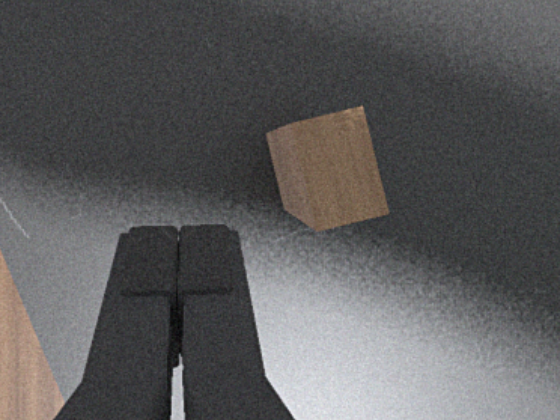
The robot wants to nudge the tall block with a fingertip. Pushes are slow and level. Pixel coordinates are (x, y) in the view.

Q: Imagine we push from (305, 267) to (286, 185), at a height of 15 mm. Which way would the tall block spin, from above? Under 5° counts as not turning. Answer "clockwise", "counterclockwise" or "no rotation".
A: clockwise
